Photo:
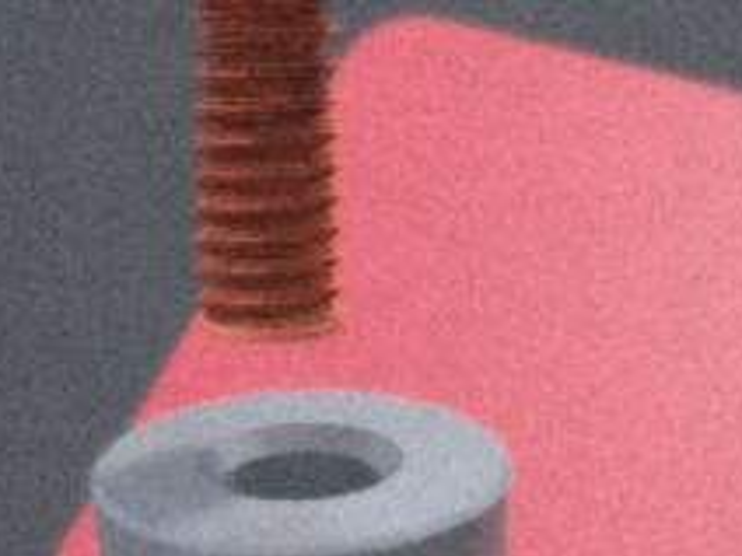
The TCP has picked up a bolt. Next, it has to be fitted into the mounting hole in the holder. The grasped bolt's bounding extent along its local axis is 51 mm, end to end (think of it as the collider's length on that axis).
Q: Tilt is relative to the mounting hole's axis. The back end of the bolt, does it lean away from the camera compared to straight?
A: Yes
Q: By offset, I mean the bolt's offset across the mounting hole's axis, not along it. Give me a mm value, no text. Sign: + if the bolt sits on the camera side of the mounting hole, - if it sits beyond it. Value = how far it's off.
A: -2.5
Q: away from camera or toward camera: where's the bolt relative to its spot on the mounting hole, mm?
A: away from camera, 2.5 mm
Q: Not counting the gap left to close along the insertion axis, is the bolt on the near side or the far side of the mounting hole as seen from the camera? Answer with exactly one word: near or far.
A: far
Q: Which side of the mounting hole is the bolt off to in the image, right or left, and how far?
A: Left, 1.2 mm
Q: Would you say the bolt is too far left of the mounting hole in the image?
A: Yes
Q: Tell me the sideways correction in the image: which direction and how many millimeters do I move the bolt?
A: Right, 1.2 mm
